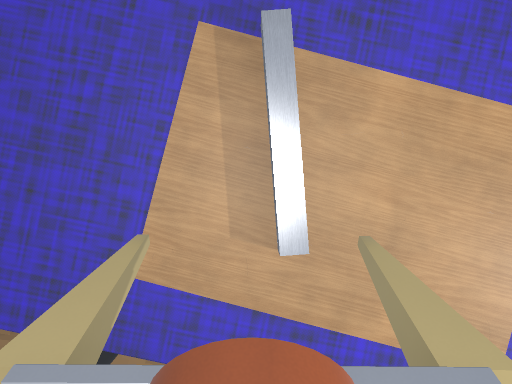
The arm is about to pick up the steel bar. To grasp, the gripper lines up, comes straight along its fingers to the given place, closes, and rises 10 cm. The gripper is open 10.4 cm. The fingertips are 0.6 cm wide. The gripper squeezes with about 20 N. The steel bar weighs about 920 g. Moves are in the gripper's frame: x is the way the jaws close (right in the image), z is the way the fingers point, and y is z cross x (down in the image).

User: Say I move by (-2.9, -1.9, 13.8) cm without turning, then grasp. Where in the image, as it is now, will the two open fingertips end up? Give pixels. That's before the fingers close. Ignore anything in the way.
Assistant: (160, 128) and (281, 130)

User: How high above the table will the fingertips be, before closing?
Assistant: 1.1 cm

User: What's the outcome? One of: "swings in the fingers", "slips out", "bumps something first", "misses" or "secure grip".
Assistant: bumps something first

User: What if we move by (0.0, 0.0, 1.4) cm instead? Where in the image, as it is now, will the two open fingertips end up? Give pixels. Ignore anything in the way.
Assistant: (157, 223) and (350, 225)

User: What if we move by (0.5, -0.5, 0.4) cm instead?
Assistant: (160, 225) and (367, 227)

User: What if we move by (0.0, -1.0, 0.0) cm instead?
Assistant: (146, 220) and (361, 222)

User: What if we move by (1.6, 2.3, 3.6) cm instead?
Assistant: (196, 237) and (361, 238)
